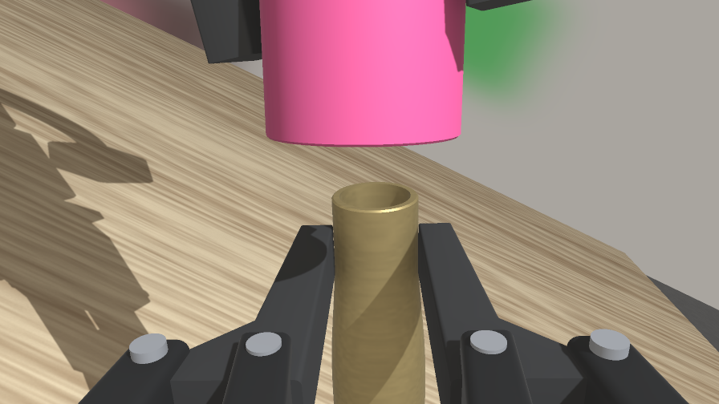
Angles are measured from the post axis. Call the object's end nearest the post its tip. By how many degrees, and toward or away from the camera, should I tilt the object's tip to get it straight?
7 degrees, away from the camera.
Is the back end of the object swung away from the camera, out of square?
Yes
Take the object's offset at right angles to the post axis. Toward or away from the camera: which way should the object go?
Away from the camera
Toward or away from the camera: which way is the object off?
Toward the camera
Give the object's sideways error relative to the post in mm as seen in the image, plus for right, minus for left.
-1.7 mm
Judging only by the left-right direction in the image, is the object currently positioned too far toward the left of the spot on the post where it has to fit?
Yes
